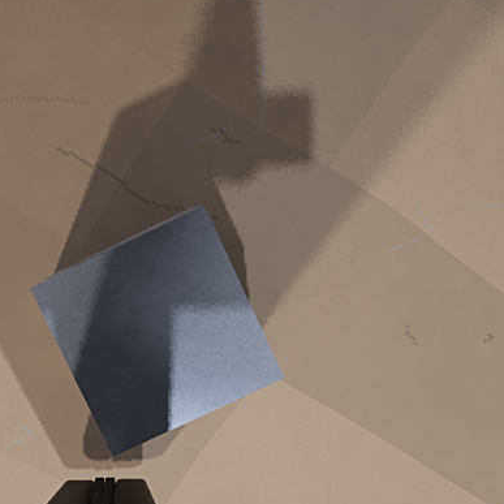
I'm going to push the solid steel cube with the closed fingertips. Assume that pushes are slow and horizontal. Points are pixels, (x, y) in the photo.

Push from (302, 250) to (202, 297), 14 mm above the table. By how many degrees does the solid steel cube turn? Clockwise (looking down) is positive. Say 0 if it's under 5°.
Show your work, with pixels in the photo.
In the photo, it goes mostly left.
The center of mass is at (155, 319).
The push's line passes through the center of mass.
Pushing left, through the center of mass, slides it with almost no turn.
Answer: 0
